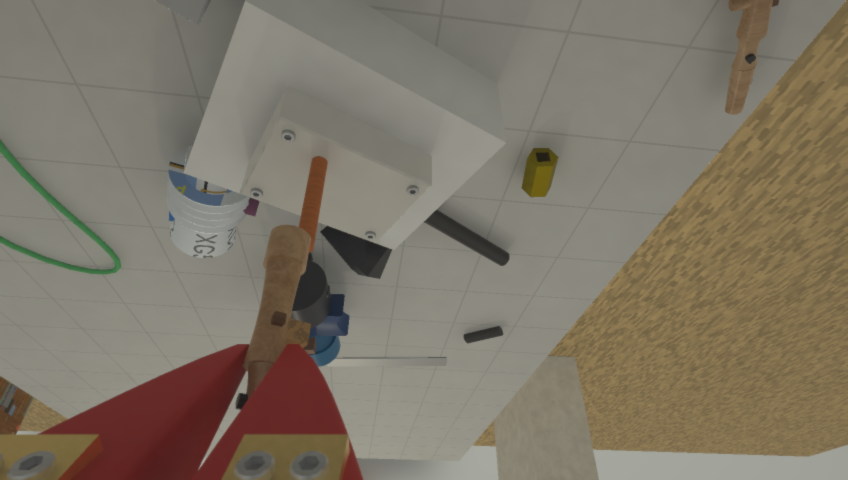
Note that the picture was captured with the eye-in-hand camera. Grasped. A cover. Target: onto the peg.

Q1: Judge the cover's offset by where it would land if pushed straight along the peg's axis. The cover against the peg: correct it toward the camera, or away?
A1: away
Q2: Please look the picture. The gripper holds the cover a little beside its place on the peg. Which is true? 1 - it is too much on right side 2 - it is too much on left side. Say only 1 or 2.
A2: 2
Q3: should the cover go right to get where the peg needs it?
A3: yes
